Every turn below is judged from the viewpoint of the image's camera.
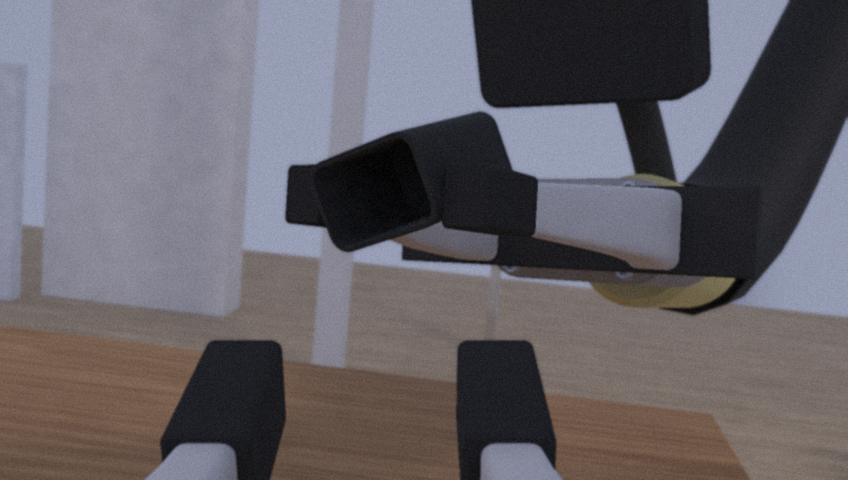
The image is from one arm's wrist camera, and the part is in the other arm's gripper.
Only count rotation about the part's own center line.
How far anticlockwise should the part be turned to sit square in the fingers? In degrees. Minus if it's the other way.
-17

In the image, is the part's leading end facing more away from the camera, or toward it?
toward
